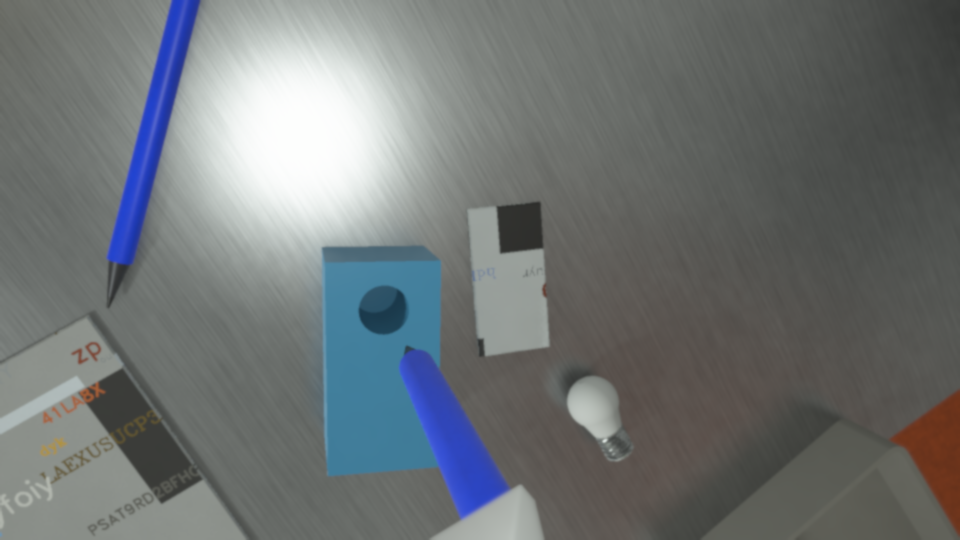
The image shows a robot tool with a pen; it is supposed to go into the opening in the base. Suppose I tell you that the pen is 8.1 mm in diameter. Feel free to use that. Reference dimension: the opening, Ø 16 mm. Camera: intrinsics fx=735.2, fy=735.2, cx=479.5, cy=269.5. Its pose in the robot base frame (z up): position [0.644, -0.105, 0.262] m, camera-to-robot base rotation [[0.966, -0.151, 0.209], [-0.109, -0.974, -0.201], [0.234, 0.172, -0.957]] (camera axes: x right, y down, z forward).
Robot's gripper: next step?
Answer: It's lined up and straight, so slide it straight in.

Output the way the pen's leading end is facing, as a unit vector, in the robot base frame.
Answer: [0.00, 0.00, -1.00]

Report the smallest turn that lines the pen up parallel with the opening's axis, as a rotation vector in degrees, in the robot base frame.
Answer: [0, 0, 0]

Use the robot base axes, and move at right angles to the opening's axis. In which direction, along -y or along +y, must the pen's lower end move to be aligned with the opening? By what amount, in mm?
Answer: -y, 3 mm
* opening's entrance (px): [384, 310]
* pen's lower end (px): [407, 347]
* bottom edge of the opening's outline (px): [384, 334]
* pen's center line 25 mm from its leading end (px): [423, 378]
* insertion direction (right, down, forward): [-0.23, -0.17, 0.96]
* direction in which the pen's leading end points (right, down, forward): [-0.23, -0.17, 0.96]

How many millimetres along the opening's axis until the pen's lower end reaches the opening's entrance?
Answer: Hard to tell when looking along the axis: probably 41 to 65 mm. A side view would help.
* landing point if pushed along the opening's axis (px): [383, 301]
